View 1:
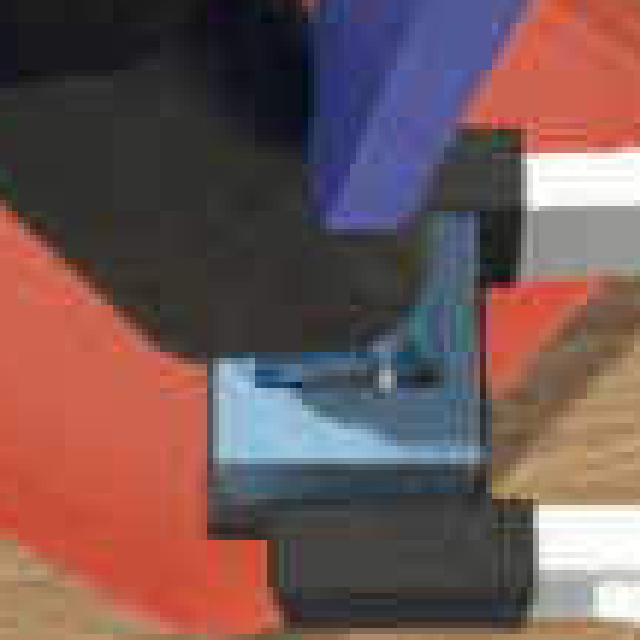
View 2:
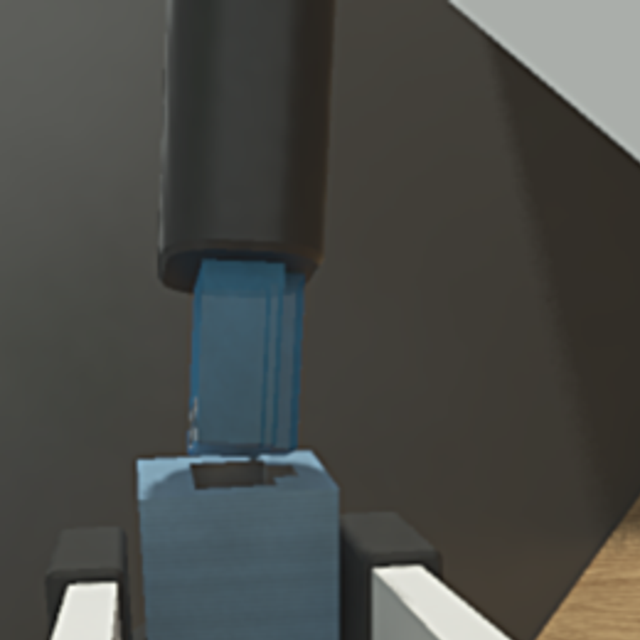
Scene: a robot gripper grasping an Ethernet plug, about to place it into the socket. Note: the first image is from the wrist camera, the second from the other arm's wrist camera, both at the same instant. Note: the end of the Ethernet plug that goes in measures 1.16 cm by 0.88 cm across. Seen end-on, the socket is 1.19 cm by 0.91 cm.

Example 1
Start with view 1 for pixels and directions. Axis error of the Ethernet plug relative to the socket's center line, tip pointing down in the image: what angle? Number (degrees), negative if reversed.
5.3
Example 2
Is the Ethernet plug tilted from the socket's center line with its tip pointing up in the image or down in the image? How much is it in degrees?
5.3 degrees down
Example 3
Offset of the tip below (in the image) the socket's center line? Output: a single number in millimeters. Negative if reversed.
0
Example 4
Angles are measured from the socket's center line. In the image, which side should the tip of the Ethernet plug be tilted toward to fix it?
Left
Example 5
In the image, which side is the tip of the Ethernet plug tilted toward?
Right
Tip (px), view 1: (347, 329)
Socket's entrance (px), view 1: (347, 335)
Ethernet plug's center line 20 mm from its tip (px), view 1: (254, 221)
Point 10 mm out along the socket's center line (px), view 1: (347, 298)
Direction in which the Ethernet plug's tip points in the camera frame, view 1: [0.31, 0.38, 0.87]
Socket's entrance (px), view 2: (231, 473)
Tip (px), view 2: (229, 452)
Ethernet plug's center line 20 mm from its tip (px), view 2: (239, 215)
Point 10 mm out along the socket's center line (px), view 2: (227, 356)
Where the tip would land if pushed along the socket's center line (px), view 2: (230, 473)
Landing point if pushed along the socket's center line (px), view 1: (347, 336)
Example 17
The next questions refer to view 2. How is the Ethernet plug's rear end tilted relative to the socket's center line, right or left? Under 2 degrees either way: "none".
Right
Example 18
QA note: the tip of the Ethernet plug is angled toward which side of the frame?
Left
